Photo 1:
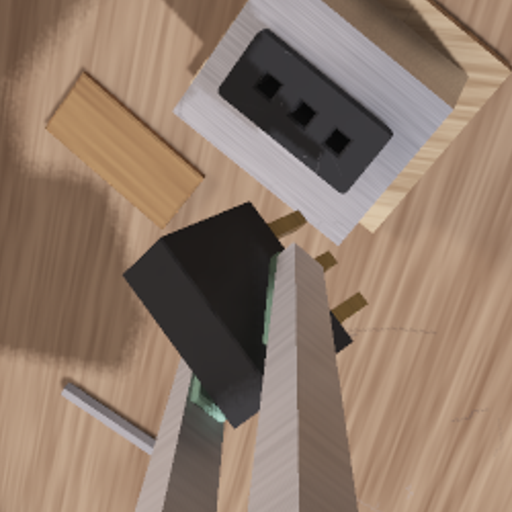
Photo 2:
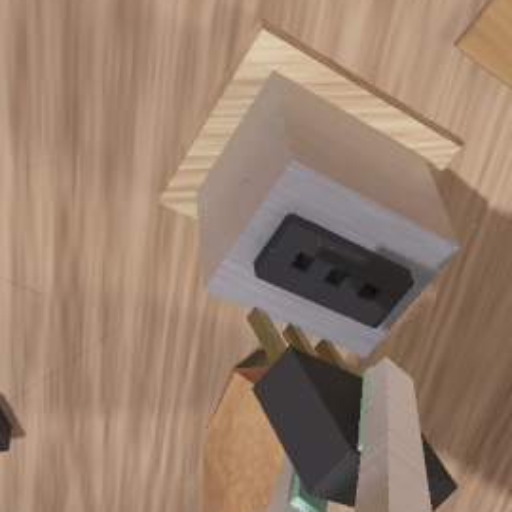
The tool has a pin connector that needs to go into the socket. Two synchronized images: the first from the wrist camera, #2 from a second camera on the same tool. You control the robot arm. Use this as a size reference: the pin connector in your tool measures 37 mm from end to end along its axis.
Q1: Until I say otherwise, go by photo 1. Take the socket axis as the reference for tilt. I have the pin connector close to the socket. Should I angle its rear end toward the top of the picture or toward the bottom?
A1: Bottom

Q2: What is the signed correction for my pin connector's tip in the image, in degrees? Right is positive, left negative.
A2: -15°

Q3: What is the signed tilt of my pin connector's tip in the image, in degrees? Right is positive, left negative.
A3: 15°

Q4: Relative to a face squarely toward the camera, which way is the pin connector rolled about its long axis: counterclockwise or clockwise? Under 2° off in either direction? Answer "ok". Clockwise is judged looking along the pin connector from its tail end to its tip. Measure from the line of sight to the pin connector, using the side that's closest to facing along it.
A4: Counterclockwise

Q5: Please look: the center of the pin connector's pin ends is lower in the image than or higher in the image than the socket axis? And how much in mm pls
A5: 16.0 mm lower

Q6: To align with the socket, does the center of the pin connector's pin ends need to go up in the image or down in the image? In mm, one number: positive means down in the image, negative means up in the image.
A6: -16.0

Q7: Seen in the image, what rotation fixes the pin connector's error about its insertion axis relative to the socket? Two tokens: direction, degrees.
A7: anticlockwise 10

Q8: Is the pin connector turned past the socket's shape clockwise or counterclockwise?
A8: clockwise
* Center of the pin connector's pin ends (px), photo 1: (328, 260)
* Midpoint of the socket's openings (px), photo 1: (302, 114)
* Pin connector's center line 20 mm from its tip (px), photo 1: (264, 297)
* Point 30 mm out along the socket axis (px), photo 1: (259, 153)
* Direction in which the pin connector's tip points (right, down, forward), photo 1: [0.50, -0.30, 0.81]
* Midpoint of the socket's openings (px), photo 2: (336, 279)
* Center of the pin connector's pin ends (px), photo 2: (290, 330)
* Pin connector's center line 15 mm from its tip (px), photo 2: (326, 390)
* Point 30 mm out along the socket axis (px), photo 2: (360, 381)
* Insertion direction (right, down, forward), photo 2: [-0.17, -0.72, 0.67]
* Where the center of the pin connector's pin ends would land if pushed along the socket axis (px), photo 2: (271, 219)
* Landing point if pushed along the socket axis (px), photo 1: (363, 203)

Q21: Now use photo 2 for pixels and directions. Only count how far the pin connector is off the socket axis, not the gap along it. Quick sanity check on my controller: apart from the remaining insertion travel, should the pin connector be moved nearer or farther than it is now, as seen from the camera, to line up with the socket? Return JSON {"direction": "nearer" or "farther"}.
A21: {"direction": "farther"}
